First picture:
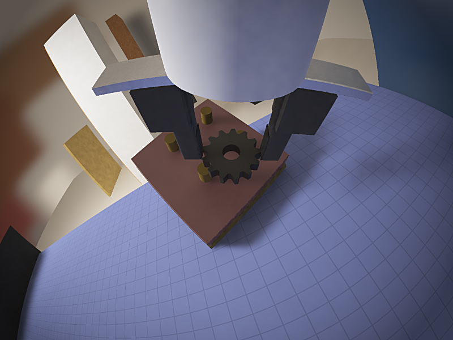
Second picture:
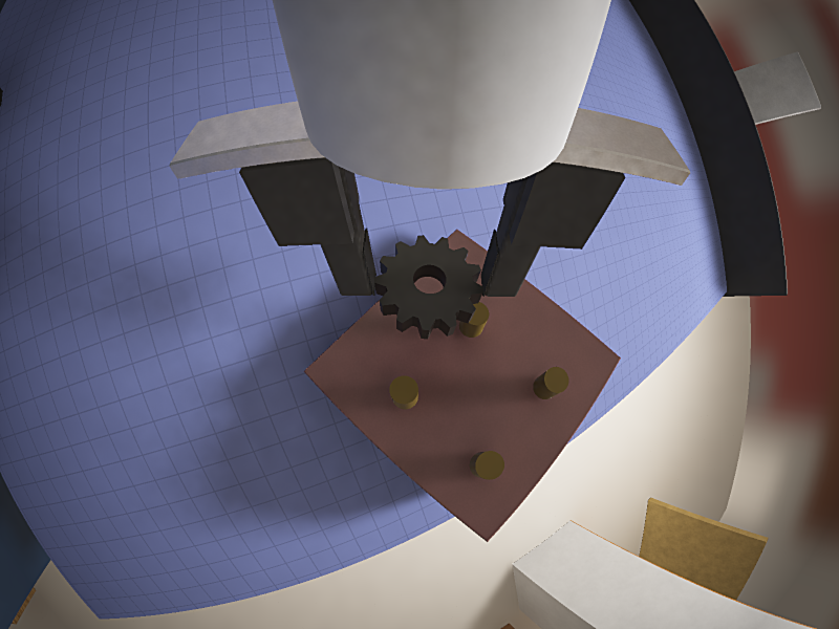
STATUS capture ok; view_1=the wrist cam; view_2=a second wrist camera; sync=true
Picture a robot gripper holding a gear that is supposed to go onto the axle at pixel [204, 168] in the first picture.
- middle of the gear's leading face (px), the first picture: (231, 158)
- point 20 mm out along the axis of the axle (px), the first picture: (201, 157)
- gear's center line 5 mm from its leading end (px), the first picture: (231, 155)
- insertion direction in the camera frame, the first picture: [0.02, 0.45, 0.89]
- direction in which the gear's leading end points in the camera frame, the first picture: [0.06, 0.45, 0.89]
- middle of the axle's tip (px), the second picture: (476, 313)
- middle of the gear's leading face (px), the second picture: (428, 290)
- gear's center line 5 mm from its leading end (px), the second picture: (428, 284)
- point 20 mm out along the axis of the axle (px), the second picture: (483, 293)
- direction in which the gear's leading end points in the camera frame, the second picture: [-0.03, 0.41, 0.91]
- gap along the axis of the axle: 20.8 mm
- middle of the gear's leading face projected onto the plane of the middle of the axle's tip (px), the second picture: (426, 310)
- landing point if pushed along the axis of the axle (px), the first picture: (231, 170)

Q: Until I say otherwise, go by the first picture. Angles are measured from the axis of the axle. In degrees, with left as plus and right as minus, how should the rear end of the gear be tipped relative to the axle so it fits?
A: -2°

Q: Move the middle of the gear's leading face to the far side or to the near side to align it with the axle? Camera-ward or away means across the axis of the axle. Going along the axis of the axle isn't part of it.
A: far side

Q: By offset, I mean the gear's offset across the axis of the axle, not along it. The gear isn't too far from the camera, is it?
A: No, it isn't.

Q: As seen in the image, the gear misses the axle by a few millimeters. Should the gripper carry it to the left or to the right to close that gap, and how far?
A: To the left, 23.5 mm
